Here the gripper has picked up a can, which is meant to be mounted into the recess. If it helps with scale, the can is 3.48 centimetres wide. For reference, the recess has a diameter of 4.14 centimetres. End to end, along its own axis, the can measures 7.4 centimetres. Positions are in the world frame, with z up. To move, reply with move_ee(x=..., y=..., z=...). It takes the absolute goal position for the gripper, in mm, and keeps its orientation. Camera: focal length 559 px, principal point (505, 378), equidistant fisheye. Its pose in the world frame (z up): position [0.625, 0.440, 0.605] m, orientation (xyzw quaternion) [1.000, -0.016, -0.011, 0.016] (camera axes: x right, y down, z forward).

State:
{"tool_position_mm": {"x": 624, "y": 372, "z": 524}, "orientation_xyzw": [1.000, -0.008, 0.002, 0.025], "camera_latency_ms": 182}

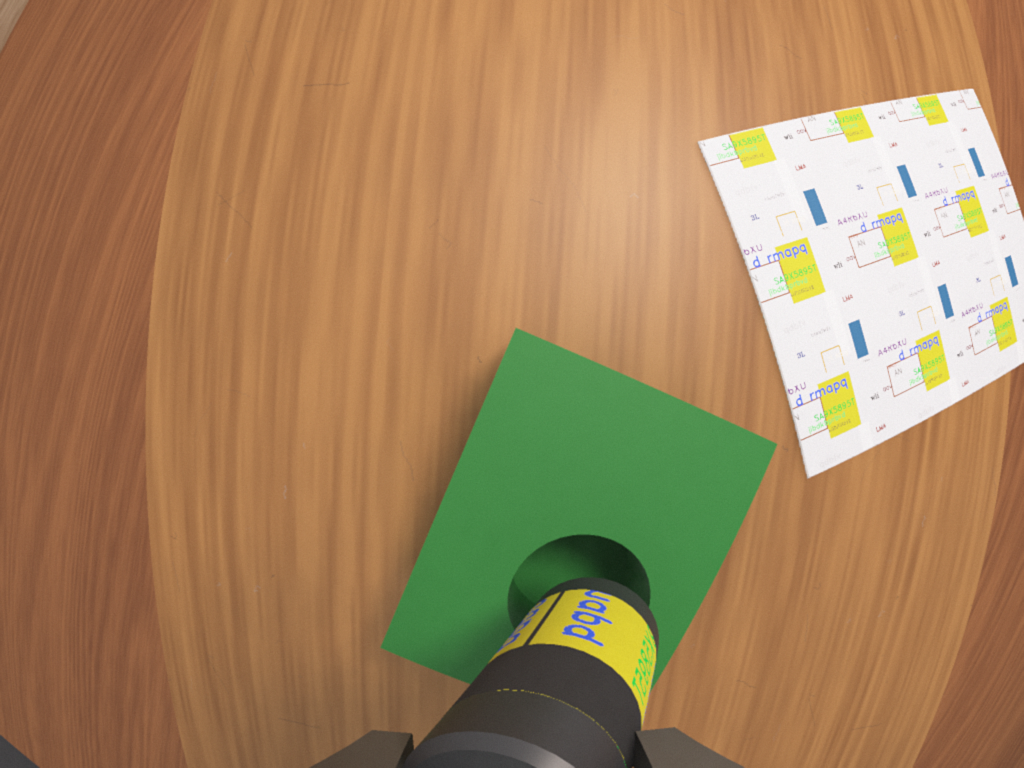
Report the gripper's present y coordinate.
372 mm
